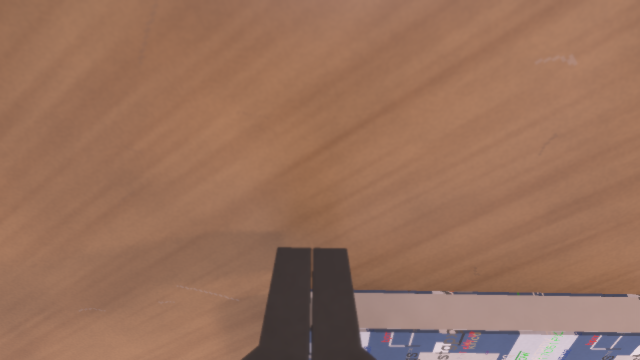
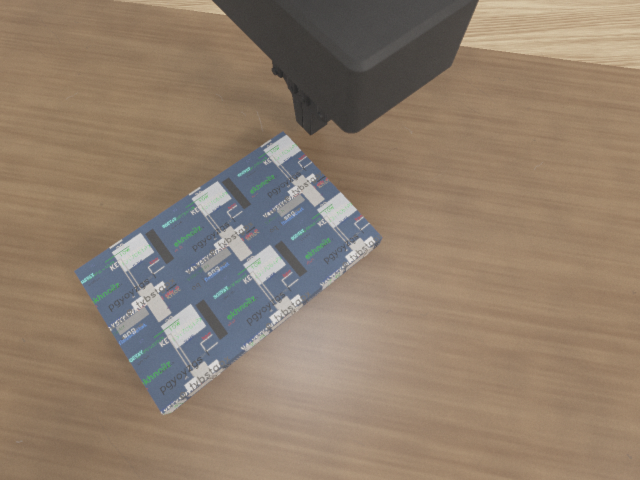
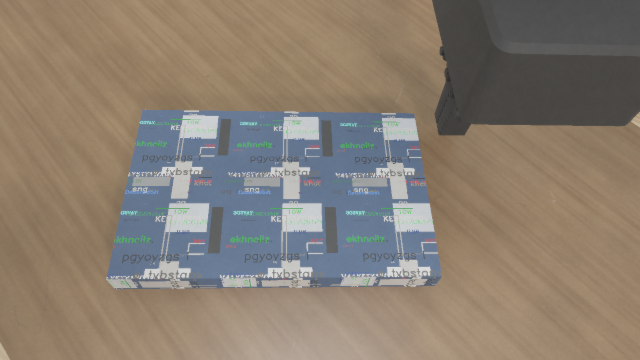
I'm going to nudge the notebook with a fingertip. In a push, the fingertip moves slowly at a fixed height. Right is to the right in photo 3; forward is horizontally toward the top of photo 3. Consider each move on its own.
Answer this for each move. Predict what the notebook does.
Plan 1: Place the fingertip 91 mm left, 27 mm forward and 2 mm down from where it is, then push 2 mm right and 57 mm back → It slides along with almost no turn.
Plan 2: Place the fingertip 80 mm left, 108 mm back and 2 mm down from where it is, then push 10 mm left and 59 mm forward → It slides along with almost no turn.
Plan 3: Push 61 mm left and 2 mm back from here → It slides, and turns counterclockwise by about 15° (seen from above).
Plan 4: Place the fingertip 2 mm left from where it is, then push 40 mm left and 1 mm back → It slides, and turns counterclockwise by about 10° (seen from above).
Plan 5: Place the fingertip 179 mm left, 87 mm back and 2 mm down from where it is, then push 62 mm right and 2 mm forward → It slides, and turns counterclockwise by about 15° (seen from above).
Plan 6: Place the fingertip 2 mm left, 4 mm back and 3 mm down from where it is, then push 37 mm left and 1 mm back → It slides, and turns counterclockwise by about 5° (seen from above).
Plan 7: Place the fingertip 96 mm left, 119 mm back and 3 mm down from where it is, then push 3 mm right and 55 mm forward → It slides along with almost no turn.
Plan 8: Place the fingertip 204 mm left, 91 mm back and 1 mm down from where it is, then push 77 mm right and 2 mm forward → It slides, and turns counterclockwise by about 10° (seen from above).
